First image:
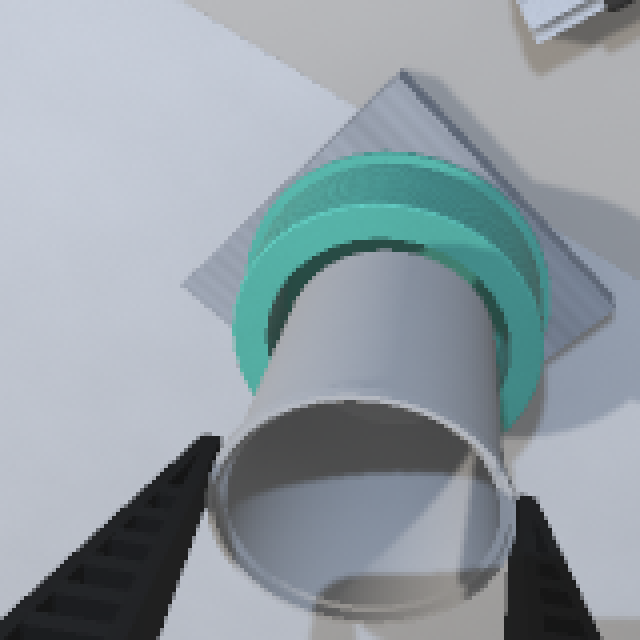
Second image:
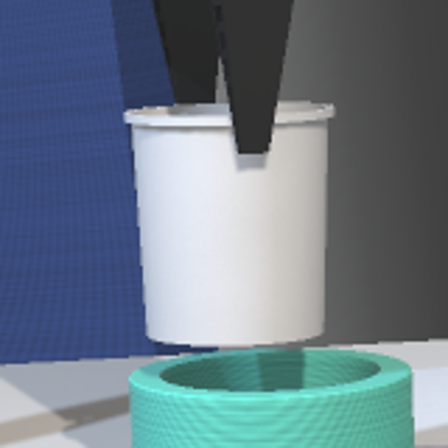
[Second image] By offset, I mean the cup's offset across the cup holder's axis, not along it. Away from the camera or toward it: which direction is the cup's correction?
Away from the camera.

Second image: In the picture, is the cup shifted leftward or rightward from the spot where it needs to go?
It's shifted leftward.

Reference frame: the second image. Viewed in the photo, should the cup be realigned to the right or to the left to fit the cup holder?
Right

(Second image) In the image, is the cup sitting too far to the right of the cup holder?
No
